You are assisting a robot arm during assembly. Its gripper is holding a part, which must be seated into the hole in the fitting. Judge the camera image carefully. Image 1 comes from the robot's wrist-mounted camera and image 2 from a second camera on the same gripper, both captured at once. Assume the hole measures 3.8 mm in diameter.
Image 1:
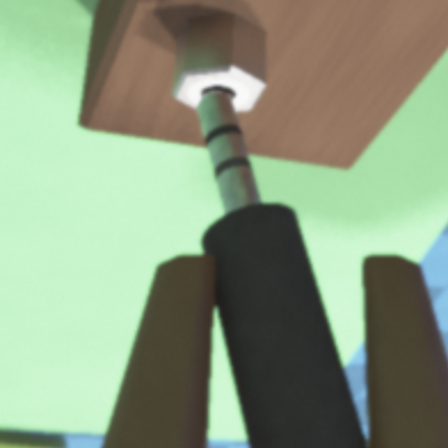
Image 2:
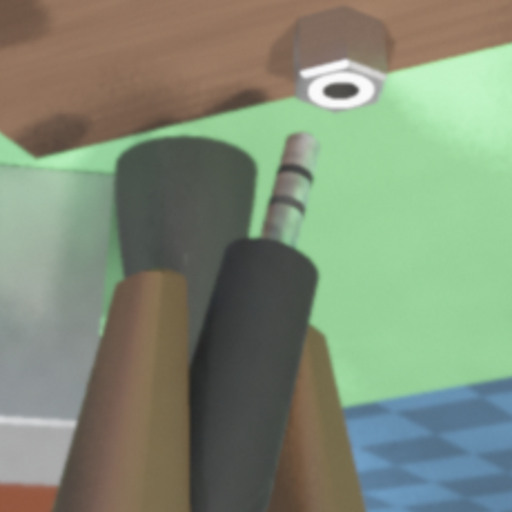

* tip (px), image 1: x=213, y=98
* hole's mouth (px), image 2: x=340, y=90
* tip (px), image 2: x=304, y=139
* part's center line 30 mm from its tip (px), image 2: x=223, y=448
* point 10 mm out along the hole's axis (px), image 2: x=346, y=186

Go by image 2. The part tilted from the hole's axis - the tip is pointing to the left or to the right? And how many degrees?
right, 13 degrees

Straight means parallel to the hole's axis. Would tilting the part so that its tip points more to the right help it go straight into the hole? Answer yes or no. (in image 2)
no
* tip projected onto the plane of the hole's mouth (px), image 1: x=215, y=67
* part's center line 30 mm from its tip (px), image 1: x=300, y=416
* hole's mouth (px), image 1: x=218, y=93

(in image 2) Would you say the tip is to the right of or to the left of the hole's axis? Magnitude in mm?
left, 3.8 mm

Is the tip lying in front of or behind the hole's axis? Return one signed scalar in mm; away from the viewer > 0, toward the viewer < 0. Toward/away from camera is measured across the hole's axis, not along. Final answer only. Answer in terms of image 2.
3.3

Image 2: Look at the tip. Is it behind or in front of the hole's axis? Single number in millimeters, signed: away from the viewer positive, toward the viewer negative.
3.3

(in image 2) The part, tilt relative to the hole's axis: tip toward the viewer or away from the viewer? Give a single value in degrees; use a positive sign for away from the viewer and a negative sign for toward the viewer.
9

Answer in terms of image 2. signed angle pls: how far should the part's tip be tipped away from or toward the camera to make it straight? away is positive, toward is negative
-9°
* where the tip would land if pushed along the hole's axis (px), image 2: x=303, y=108

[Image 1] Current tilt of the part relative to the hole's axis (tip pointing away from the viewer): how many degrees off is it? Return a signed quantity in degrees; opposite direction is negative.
6

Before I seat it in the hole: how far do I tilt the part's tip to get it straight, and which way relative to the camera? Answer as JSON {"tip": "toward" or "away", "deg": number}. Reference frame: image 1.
{"tip": "toward", "deg": 6}

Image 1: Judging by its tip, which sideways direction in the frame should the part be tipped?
Right
